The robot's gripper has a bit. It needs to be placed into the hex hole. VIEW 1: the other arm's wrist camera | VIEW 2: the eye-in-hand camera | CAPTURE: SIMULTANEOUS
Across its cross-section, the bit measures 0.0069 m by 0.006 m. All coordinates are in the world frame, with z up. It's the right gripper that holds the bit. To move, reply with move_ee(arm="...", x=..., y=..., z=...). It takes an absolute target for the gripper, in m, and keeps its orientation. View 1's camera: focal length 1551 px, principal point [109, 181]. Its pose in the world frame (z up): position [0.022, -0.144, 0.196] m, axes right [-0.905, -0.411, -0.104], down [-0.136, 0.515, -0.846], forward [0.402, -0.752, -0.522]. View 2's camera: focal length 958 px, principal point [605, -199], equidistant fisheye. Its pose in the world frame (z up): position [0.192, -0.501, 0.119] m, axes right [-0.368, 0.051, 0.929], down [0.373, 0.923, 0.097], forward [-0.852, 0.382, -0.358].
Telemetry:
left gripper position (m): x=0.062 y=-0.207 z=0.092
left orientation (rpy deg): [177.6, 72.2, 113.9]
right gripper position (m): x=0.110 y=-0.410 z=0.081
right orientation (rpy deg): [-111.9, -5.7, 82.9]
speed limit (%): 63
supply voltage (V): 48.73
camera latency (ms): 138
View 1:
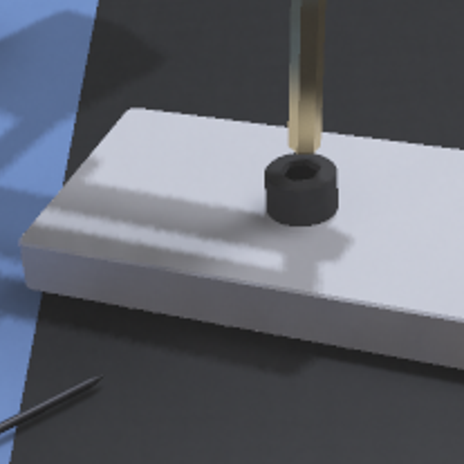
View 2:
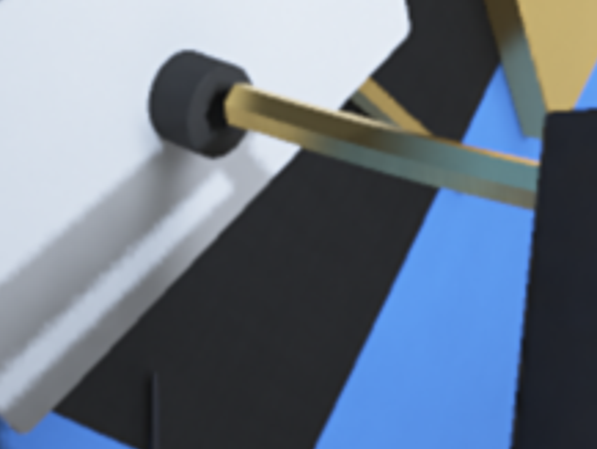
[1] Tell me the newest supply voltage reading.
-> 48.73 V
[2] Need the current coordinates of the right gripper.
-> x=0.110 y=-0.410 z=0.081
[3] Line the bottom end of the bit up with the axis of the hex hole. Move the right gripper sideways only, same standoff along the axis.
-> move_ee(arm="right", x=0.110, y=-0.407, z=0.081)
